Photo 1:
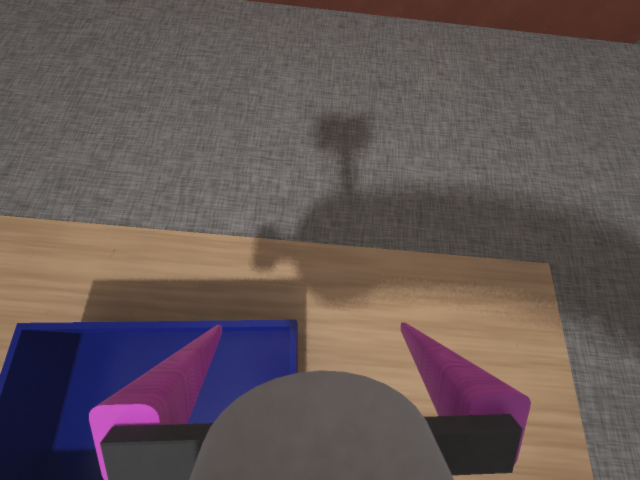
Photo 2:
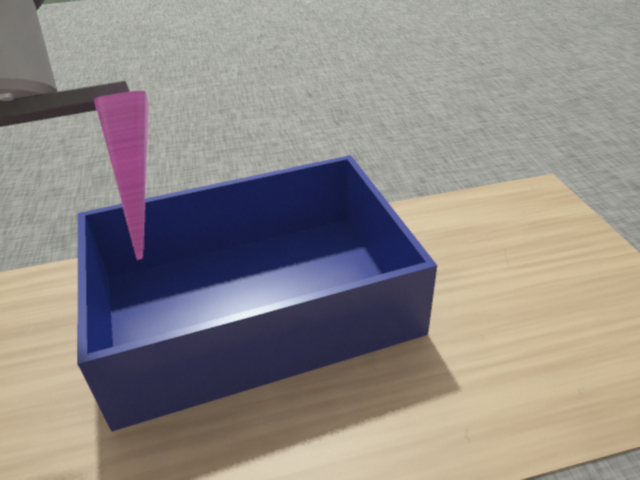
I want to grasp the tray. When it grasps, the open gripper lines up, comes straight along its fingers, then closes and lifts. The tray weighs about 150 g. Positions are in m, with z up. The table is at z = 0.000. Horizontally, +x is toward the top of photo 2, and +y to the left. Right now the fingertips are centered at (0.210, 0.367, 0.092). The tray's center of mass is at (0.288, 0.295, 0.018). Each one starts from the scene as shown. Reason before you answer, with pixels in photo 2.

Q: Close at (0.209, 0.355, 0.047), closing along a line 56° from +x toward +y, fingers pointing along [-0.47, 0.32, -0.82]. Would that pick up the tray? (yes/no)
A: Open fingertips: (24, 322) and (156, 413)
Their height above the table: 0.047 m
Way in: clear.
The fingers overlap it by 0.007 m from their tips.
They meet a corner or a slope.
That's too steep for friction to hold.
Answer: no

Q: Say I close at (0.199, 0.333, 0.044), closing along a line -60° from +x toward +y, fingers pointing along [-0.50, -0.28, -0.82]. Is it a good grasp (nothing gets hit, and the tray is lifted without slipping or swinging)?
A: Open fingertips: (18, 437) and (231, 343)
Their height above the table: 0.044 m
Way in: a finger hits the tray at (225, 320).
Answer: No

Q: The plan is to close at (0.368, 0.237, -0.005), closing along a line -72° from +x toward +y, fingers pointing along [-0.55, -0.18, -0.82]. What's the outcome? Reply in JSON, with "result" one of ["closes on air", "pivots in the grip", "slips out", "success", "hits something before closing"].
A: Open fingertips: (287, 240) and (404, 213)
Their height above the table: -0.005 m
Way in: a finger hits the table at (403, 202).
Answer: {"result": "hits something before closing"}
